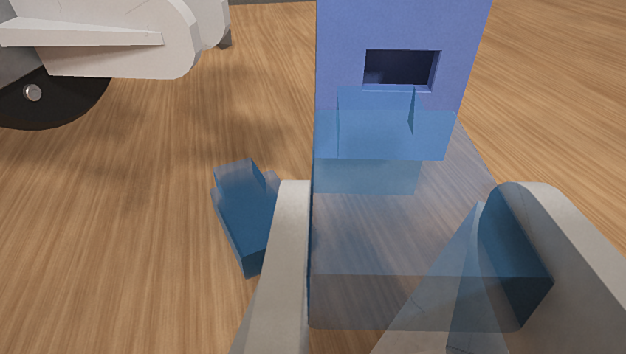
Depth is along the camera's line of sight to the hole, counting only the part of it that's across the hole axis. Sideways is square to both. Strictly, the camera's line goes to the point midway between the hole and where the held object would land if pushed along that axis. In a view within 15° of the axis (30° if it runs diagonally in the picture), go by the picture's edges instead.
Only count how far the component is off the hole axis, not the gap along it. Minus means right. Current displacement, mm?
10.4 mm
